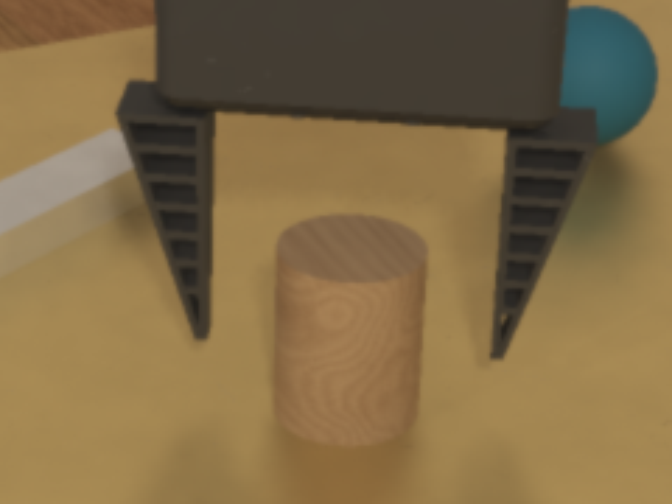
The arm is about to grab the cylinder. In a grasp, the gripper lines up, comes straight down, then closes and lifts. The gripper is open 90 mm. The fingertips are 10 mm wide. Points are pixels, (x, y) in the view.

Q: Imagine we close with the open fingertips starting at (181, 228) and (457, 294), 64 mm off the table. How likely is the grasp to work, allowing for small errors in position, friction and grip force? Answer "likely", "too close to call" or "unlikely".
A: unlikely
